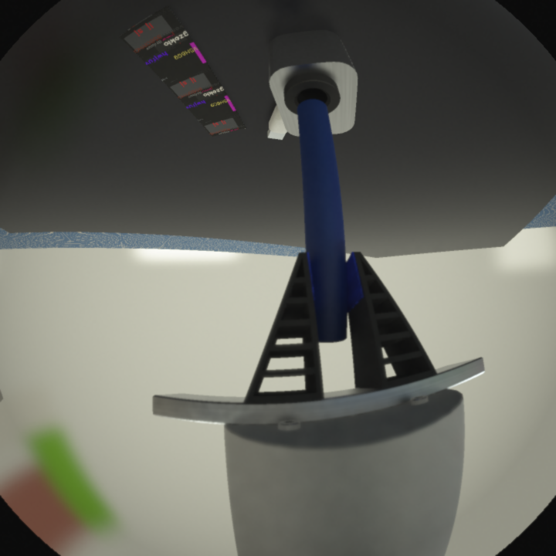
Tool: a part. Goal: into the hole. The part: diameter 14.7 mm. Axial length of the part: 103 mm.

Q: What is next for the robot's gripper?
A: Tilt the part's tail end 3 degrees farther from the camera, pivoting on its leading end. Move the part 1.0 mm right and 0.6 mm closer to the camera. Then guide it straight in.

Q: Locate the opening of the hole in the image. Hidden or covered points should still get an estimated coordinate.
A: [312, 100]

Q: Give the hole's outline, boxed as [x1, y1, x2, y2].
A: [297, 90, 327, 110]

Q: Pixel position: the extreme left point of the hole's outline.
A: [297, 102]

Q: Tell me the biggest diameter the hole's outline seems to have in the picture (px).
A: 30

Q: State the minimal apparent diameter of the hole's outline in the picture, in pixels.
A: 20

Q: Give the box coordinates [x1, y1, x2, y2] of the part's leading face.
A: [297, 99, 327, 119]

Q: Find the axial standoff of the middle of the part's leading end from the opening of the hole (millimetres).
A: 6.4

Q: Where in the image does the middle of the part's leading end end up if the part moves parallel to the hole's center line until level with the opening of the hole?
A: [310, 101]

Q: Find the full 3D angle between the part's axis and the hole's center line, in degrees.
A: 3
